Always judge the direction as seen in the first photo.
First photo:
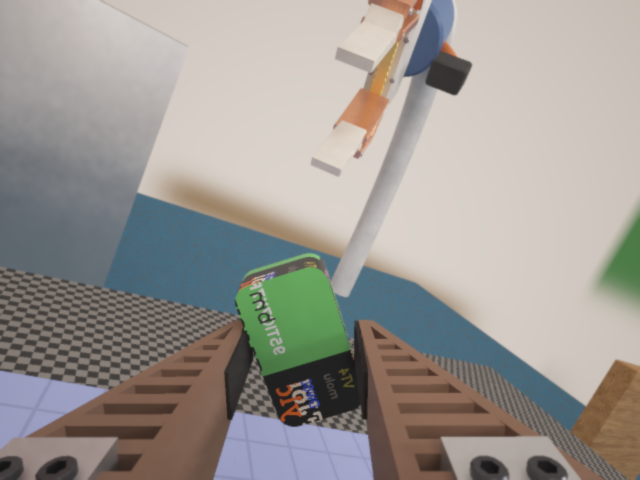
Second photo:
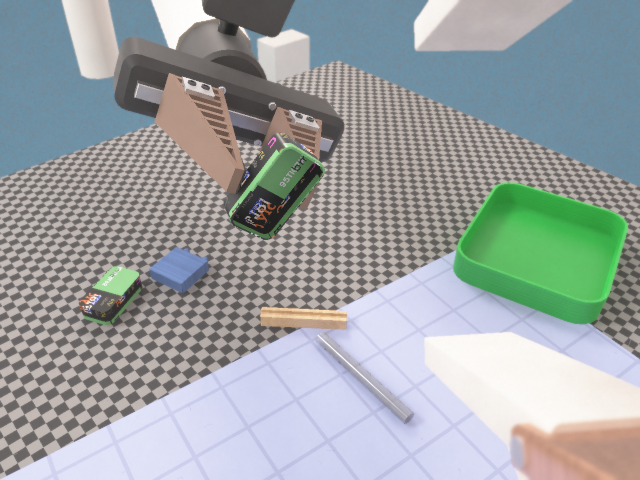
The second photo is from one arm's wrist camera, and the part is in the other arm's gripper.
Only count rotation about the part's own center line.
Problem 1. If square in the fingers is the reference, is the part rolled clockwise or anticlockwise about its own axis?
anticlockwise
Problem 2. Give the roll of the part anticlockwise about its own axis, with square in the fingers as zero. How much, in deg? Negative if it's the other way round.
16.4
